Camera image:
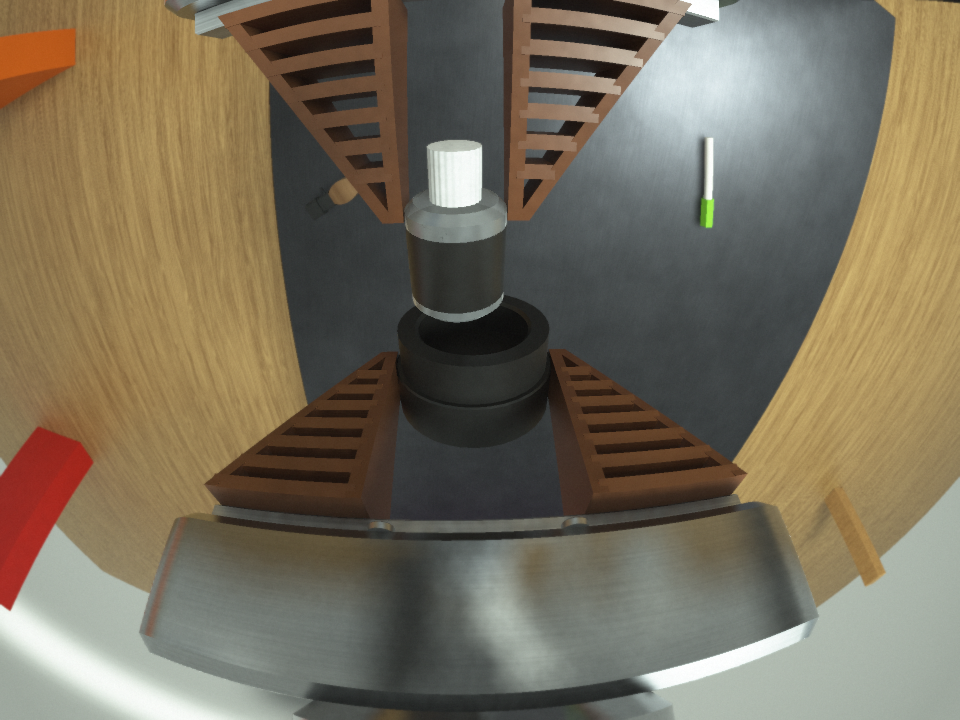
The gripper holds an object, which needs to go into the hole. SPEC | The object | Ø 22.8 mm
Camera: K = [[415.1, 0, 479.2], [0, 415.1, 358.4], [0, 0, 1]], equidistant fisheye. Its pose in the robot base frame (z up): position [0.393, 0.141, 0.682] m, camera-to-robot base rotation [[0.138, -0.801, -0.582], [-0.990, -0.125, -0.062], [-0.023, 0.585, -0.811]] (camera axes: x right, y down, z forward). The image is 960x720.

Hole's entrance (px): (473, 323)
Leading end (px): (458, 299)
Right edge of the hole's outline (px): (527, 322)
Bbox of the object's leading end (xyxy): [421, 280, 495, 322]
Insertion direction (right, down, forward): [0.00, 0.83, 0.56]
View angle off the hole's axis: 61°
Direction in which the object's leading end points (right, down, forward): [-0.01, 0.73, 0.68]
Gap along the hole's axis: 5.9 mm
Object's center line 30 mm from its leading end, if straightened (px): (455, 181)
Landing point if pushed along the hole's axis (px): (458, 320)
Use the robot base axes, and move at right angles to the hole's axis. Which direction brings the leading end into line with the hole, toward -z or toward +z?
+z
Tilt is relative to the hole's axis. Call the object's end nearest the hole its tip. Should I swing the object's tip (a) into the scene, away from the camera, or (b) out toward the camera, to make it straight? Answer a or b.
b
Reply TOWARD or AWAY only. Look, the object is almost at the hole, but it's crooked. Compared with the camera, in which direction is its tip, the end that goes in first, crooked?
AWAY
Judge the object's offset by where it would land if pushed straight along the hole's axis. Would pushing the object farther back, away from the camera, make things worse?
Yes
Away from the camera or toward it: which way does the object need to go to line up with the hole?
toward
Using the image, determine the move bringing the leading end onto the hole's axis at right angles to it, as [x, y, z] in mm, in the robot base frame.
[0.6, -3.8, 1.6]
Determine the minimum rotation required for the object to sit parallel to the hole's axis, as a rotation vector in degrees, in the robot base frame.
[-1, 9, 1]
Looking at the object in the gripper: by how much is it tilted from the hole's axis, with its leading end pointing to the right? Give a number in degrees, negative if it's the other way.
0
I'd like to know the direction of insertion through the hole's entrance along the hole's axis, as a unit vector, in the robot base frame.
[-0.99, -0.14, 0.04]
